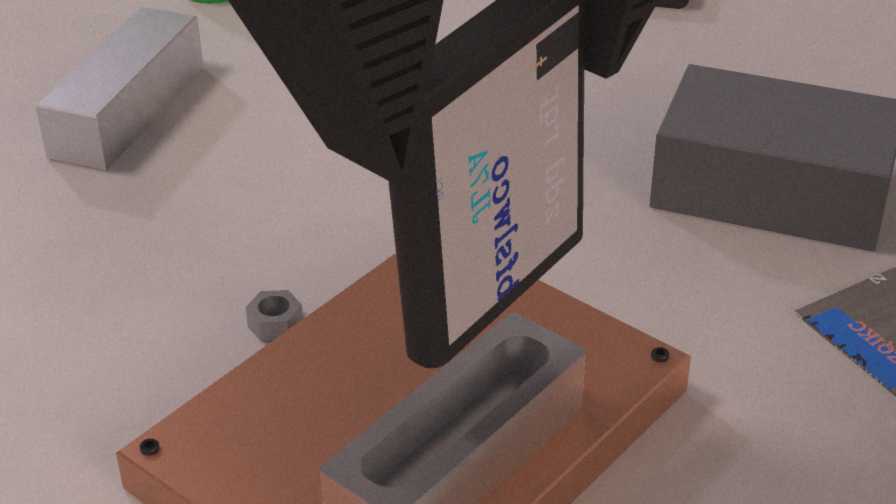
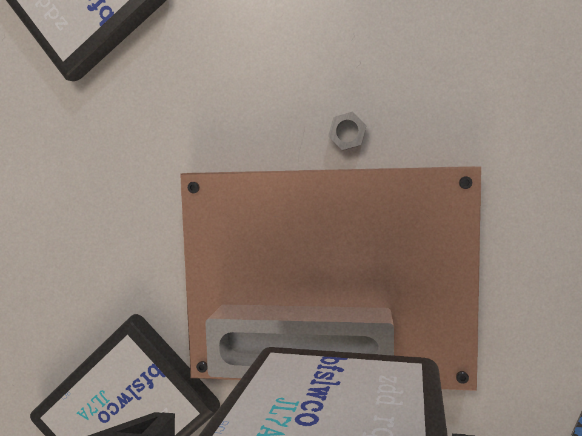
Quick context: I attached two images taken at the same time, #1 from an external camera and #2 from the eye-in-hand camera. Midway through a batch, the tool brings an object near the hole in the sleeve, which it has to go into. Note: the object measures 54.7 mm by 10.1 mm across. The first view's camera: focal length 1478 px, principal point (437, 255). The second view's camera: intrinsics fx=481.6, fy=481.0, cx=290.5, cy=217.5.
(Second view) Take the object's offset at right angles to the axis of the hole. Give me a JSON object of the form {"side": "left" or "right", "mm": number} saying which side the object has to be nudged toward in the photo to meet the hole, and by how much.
{"side": "left", "mm": 16.4}
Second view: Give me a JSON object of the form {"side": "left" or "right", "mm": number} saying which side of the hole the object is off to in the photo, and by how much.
{"side": "right", "mm": 16.4}
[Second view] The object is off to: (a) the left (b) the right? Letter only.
b
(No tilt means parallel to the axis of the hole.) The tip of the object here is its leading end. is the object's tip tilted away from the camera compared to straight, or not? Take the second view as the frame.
no
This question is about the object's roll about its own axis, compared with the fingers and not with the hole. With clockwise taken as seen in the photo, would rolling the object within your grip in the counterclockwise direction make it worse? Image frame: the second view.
Yes
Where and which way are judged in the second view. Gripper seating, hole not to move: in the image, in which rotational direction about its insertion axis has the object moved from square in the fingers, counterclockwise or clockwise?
Counterclockwise
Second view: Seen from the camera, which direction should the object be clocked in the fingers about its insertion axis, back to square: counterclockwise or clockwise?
clockwise
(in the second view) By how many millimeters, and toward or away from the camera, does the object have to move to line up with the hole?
7.2 mm away from the camera.
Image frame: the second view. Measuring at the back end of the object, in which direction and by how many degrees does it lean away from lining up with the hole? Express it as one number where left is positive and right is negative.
+5°
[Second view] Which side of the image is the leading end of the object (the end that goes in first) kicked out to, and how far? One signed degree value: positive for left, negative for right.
-5°
